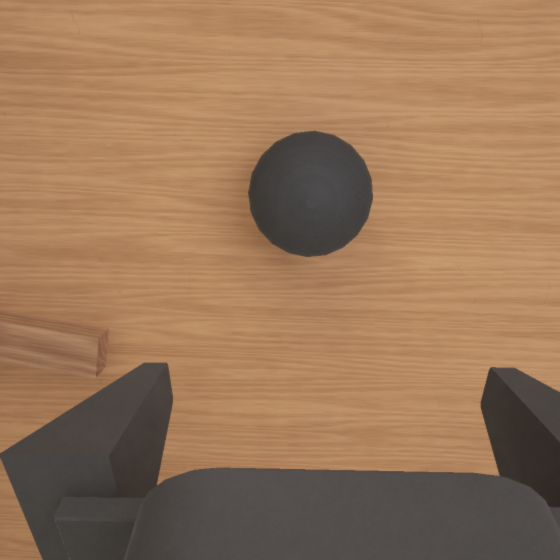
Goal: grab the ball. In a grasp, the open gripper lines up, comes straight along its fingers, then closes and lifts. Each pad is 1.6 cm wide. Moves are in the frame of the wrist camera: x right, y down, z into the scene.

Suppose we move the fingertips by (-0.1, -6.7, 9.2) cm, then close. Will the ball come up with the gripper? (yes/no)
no

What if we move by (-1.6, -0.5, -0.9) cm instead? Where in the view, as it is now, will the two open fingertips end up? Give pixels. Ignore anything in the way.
(110, 370) and (441, 375)

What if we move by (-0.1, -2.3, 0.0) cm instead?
(167, 308) and (480, 312)
